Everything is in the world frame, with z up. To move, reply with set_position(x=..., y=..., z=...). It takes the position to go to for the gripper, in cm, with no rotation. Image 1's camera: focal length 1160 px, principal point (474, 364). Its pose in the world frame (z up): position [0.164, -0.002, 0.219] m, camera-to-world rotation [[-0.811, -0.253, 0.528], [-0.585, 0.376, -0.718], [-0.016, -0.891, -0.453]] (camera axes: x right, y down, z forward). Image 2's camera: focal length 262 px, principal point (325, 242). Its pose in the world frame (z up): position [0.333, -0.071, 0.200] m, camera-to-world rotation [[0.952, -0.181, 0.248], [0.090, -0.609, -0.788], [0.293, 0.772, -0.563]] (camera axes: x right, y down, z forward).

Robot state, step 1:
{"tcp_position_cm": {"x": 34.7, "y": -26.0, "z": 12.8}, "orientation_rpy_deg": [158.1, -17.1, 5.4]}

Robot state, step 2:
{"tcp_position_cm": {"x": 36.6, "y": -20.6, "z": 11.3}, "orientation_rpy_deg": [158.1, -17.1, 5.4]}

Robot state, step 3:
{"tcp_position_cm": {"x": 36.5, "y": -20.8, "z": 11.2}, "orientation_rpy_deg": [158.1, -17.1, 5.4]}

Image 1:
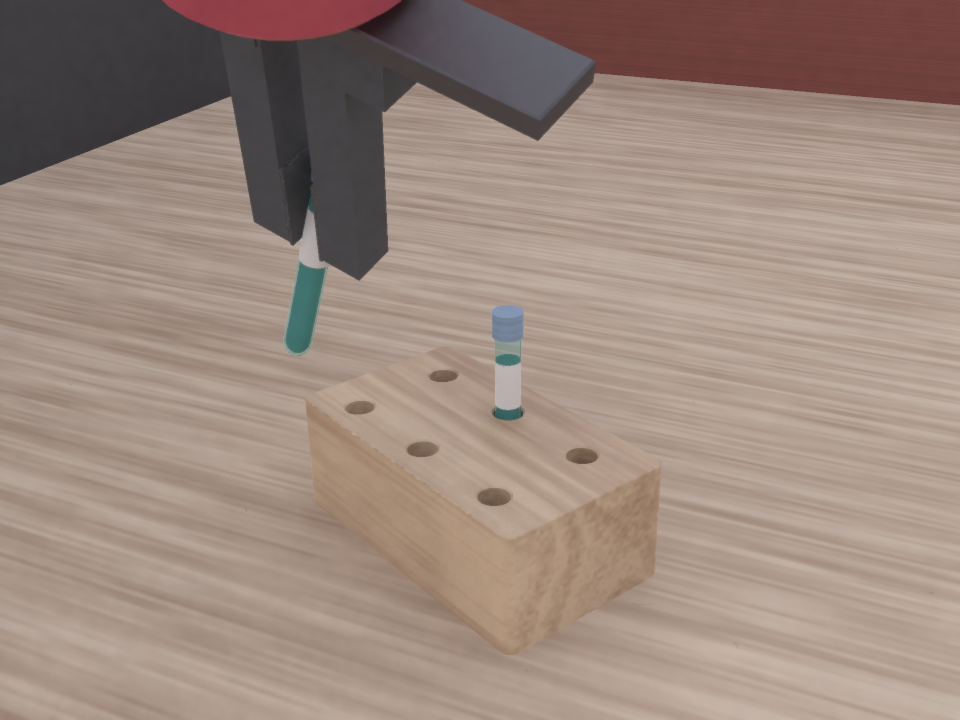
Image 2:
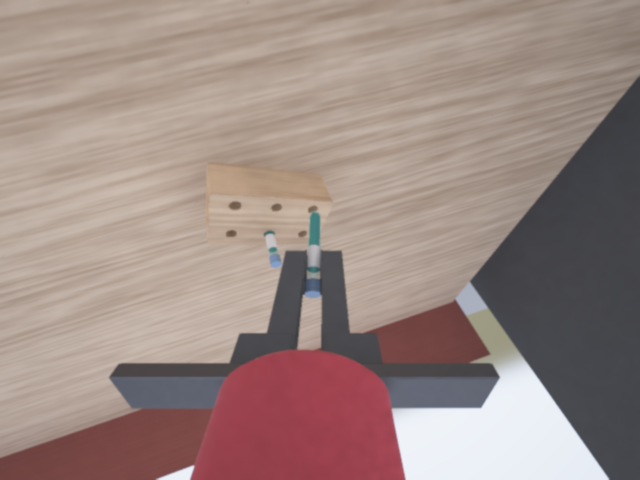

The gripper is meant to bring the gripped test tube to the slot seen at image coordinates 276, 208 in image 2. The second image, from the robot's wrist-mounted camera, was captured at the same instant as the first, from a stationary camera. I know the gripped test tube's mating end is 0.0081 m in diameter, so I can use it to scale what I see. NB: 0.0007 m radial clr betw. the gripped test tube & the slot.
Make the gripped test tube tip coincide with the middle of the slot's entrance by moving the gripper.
set_position(x=34.3, y=-23.5, z=7.5)
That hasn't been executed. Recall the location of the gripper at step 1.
{"x": 34.7, "y": -26.0, "z": 12.8}
